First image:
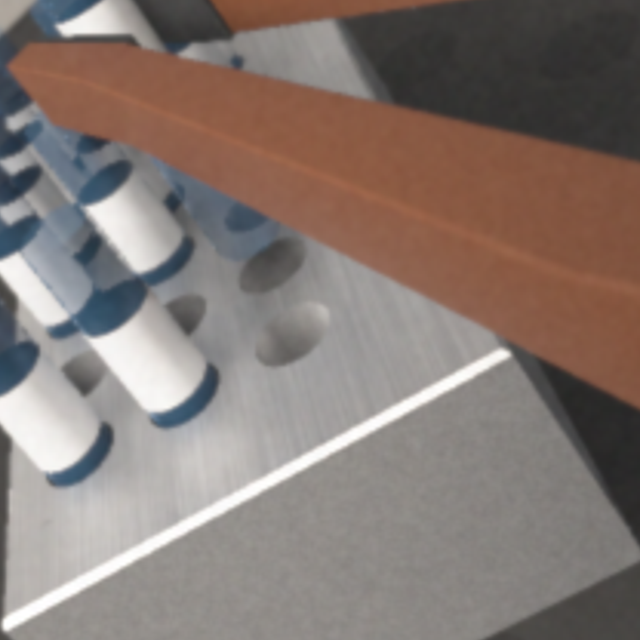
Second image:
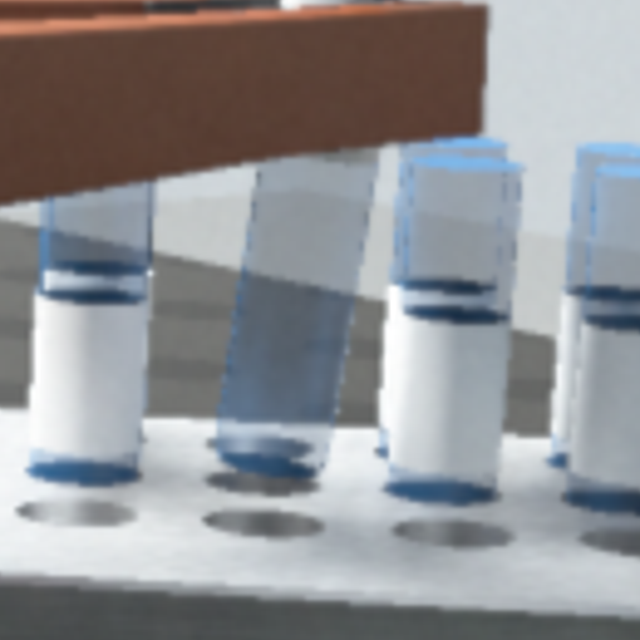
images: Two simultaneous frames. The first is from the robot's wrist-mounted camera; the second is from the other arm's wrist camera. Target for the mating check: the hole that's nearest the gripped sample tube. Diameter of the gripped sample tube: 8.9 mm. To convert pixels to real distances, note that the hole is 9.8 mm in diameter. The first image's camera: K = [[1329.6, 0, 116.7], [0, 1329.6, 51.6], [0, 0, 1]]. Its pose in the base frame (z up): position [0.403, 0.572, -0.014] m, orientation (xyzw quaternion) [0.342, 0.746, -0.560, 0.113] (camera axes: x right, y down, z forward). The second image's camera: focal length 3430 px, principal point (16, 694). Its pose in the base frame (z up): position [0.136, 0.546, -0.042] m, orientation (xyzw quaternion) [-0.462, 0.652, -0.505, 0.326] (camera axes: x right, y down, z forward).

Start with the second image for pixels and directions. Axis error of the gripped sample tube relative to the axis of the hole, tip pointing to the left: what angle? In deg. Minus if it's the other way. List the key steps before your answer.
Tip at (268, 465)
20 mm back along its center line: (310, 209)
If it were straight, that would be at (285, 206)
The difference has a component of 25.6 px to the right
At about 13.25 px/mm, that's 25.6 / 13.25 = 1.9 mm
Its top leans asin(1.9 / 20) = 5° that way, so its tip points to the left
Answer: 5

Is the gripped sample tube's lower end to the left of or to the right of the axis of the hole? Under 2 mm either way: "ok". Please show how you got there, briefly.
Tip at (268, 465), hole at (265, 523)
Gap along the axis ≈ 4.6 mm
Pushed straight in, it lands at (265, 522)
Its miss has a component of 0.1 px to the left
Scale that way ≈ 12.91 px/mm
Offset = 0.1 / 12.91 = 0.0 mm
Answer: ok
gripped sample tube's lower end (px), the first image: (252, 239)
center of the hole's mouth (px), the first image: (272, 265)
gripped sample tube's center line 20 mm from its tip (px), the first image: (164, 112)
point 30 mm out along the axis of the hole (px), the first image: (140, 83)
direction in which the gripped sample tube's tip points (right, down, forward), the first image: [0.55, 0.79, 0.26]
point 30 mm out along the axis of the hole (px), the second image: (289, 134)
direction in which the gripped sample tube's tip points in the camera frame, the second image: [-0.14, 0.95, 0.28]
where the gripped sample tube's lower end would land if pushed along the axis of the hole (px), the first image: (271, 265)

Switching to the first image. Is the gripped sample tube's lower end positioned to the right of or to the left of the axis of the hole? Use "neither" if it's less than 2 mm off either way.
neither

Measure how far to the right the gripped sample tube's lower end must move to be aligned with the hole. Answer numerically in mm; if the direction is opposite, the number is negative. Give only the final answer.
0.1
